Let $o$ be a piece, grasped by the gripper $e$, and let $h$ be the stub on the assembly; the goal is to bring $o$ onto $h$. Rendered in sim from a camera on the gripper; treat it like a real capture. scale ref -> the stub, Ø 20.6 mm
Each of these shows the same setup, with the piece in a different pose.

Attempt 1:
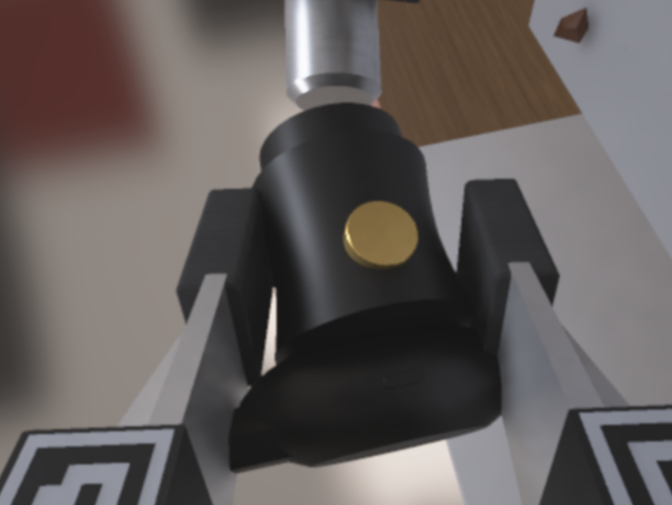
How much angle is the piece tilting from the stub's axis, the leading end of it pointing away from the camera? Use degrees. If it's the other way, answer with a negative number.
+18
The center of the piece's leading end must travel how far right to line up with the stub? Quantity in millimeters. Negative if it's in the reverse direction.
+1.0
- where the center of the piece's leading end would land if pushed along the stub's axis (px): (329, 104)

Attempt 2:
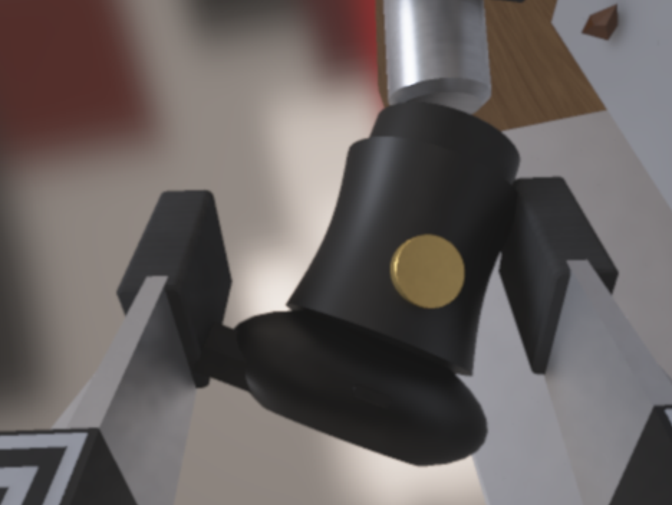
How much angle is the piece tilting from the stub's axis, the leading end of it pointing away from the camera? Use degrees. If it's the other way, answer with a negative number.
+10
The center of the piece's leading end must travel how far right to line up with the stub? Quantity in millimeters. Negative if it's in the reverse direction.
-0.8
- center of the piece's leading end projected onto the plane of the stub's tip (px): (444, 115)

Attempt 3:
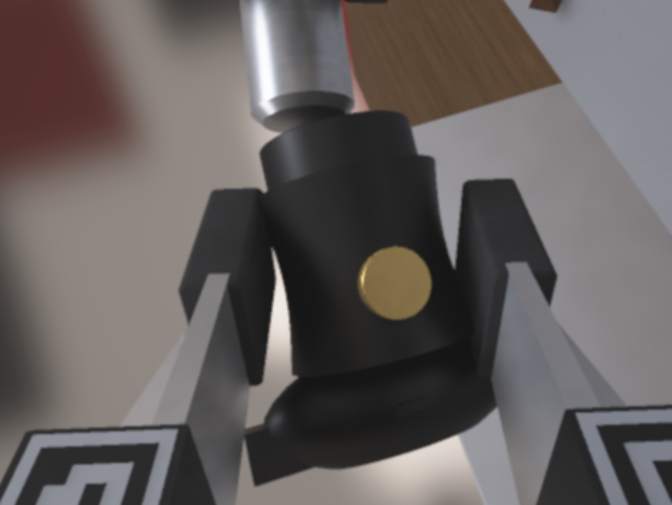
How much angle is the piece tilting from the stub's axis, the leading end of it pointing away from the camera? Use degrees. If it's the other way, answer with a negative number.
-2
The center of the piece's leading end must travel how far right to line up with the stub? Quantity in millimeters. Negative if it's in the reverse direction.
-5.5
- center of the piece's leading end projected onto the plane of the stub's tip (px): (332, 121)

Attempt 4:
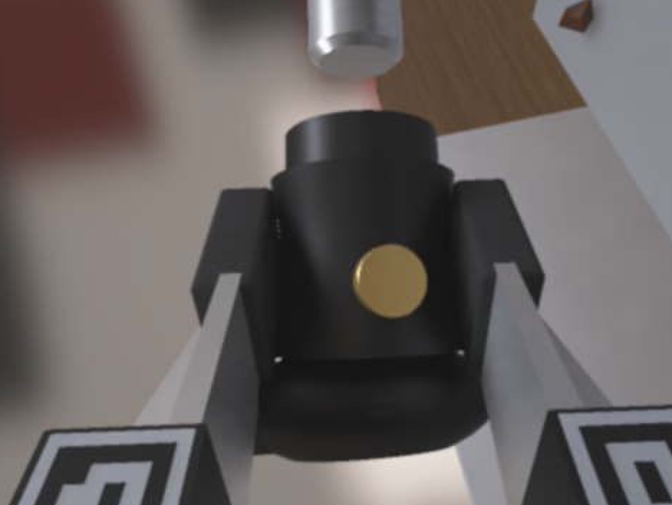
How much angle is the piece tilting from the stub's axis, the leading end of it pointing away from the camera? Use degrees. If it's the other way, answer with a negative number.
0
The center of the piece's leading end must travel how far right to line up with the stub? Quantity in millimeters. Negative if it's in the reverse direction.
-0.2
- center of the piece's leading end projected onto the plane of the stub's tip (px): (357, 53)

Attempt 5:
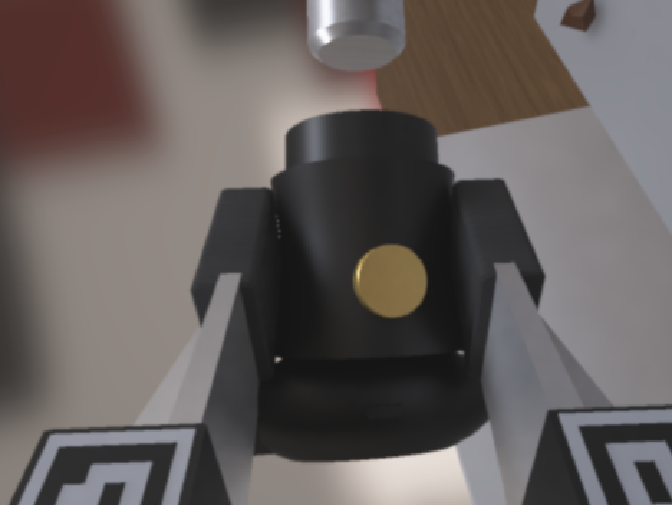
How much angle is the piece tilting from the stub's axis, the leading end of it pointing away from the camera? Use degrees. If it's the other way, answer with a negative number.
0
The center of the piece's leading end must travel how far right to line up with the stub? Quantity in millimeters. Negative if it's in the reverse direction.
0.0
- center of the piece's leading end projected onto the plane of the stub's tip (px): (357, 54)

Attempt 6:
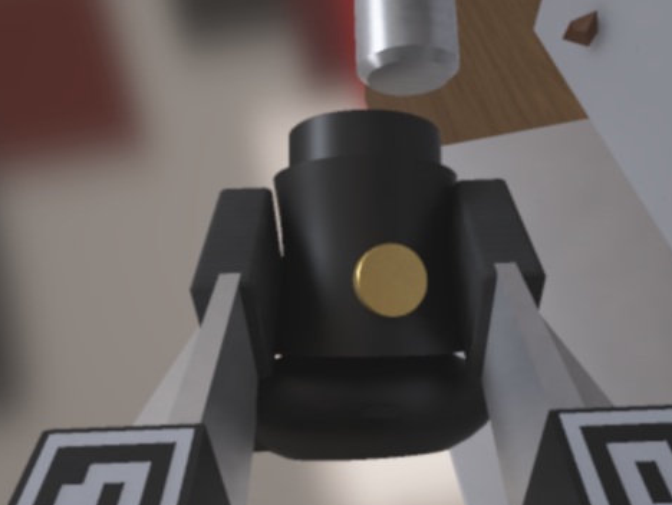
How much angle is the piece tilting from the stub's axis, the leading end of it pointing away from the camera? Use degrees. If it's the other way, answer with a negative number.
0
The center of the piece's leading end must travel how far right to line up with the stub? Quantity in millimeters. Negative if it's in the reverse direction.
+9.4
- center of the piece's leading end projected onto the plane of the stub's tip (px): (362, 90)
